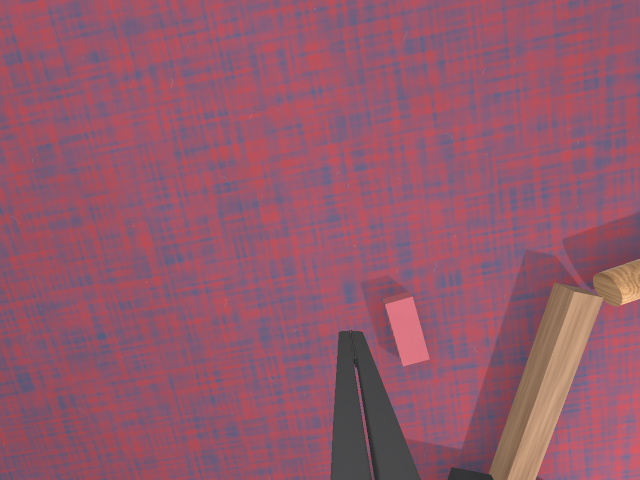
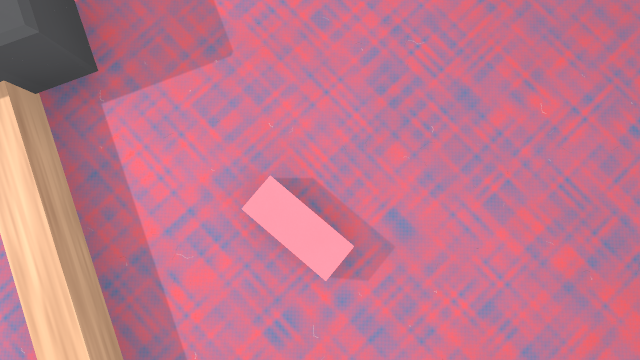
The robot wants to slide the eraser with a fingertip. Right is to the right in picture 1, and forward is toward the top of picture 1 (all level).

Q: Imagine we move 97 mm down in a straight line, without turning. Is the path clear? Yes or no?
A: Yes
